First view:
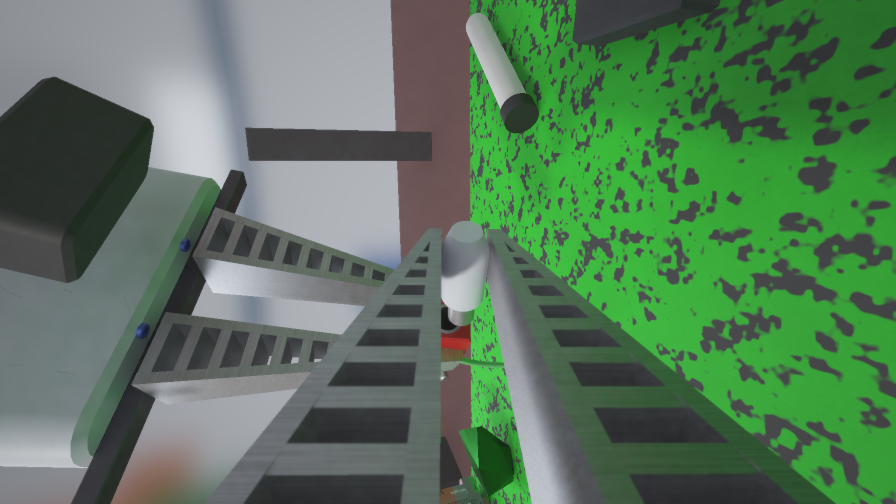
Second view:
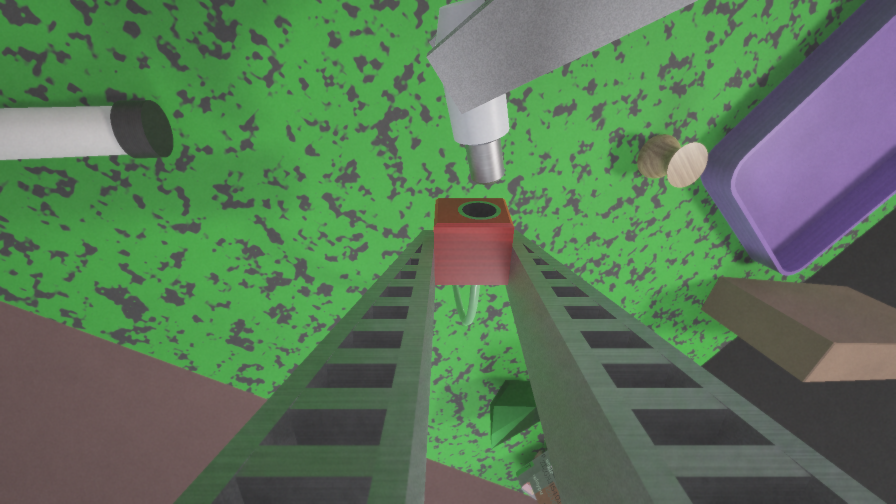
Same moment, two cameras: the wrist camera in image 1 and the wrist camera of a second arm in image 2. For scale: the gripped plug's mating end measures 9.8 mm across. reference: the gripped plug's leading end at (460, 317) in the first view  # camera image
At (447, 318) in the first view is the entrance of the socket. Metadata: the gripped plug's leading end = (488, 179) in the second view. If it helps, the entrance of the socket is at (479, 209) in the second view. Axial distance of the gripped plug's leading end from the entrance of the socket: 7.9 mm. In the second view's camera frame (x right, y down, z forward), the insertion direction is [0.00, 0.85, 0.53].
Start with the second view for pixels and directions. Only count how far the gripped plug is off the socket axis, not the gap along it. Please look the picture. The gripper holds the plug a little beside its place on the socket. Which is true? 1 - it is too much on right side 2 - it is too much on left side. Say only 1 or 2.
1
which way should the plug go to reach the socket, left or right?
left
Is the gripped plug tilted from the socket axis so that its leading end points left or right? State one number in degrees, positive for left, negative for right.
-11.2
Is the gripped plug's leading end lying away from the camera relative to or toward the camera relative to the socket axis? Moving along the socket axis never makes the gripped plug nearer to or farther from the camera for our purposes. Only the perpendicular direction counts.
Away
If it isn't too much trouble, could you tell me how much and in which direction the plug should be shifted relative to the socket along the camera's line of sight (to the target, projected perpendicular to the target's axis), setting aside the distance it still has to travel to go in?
5 mm toward the camera
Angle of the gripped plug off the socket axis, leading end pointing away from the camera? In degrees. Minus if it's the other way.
7.4
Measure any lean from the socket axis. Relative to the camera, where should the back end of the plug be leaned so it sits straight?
Away from the camera
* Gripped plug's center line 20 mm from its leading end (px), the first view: (463, 283)
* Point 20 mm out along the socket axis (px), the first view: (453, 296)
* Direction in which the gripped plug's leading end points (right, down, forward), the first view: [-0.01, 0.71, 0.70]
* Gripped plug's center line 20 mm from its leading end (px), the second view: (477, 110)
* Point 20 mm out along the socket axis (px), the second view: (482, 141)
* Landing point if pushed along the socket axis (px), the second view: (486, 203)
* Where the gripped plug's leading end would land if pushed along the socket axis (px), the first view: (457, 325)
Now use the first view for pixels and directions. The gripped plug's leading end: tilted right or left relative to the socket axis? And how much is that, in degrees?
Right, 9.3°
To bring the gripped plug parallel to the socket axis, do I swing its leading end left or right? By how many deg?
Left, 9.3°
